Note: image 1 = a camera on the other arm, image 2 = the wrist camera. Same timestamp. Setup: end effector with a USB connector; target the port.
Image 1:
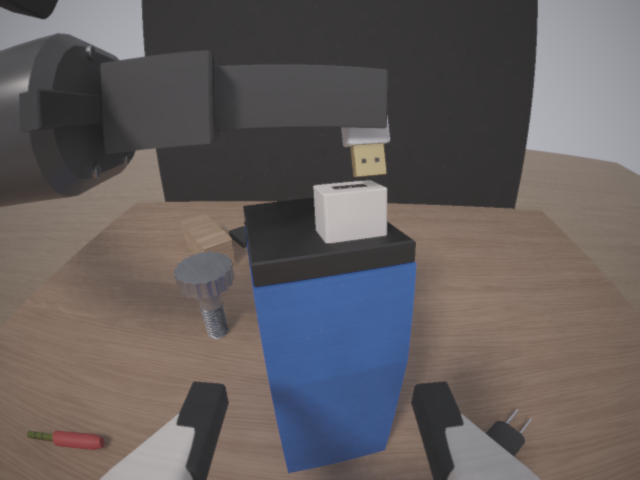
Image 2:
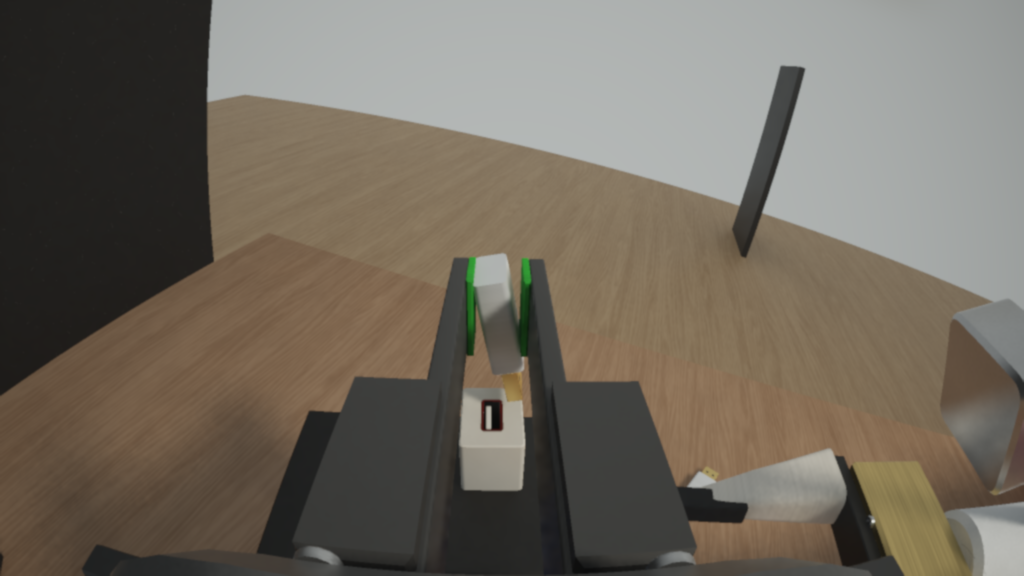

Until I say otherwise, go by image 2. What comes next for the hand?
Swing the USB connector's tail end 11° right, pivoting on its tip. Move the USB connector 6.4 mm left and 6.5 mm closer to the camera. Then push it straight in.
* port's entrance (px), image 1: (349, 186)
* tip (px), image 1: (370, 175)
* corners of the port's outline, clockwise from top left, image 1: (332, 186), (361, 184), (366, 186), (336, 189)
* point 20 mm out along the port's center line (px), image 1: (347, 136)
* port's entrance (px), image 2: (491, 415)
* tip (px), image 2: (514, 388)
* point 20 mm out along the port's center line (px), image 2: (492, 360)
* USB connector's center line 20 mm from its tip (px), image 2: (503, 333)
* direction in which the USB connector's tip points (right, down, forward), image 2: [0.16, 0.86, 0.49]
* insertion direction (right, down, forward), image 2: [-0.03, 0.88, 0.48]
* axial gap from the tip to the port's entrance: 5.1 mm
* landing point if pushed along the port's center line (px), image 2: (514, 401)
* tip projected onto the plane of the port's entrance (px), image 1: (370, 188)
